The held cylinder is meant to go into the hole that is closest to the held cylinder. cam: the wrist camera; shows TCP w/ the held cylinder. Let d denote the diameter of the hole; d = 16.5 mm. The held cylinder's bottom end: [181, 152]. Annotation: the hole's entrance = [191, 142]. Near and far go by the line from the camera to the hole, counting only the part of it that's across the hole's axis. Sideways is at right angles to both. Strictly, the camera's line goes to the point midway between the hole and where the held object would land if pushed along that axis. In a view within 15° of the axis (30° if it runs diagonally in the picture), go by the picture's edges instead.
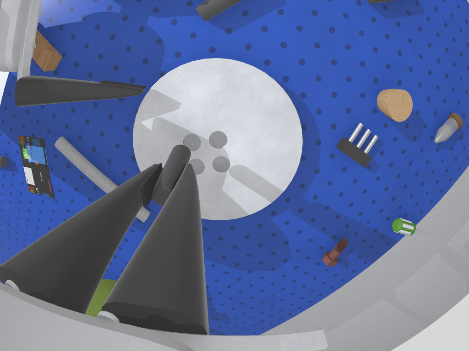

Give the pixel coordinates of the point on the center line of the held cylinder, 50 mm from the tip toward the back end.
[166, 190]

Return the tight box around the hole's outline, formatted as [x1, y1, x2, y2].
[183, 133, 200, 151]

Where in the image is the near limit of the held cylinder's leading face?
[185, 146]

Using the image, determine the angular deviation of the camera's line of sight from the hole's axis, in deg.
20 degrees

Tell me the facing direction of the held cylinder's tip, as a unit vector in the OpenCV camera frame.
[0.01, -0.56, 0.83]

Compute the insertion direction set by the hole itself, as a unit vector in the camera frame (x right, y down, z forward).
[0.00, -0.42, 0.91]

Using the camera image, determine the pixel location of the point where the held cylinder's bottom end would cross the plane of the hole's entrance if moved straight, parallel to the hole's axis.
[187, 142]

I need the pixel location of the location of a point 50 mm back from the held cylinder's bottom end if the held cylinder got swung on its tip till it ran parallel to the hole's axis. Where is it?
[165, 180]

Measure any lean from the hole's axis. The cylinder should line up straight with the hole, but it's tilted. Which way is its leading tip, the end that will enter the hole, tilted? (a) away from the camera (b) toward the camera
b

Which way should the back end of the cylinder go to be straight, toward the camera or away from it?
Toward the camera, by 8°.

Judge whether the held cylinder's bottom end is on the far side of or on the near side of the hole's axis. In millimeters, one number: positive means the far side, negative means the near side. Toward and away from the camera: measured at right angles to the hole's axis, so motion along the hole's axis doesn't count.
2.2

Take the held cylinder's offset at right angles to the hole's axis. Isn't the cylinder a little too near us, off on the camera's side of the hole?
No

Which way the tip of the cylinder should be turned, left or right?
It should be turned to the right.
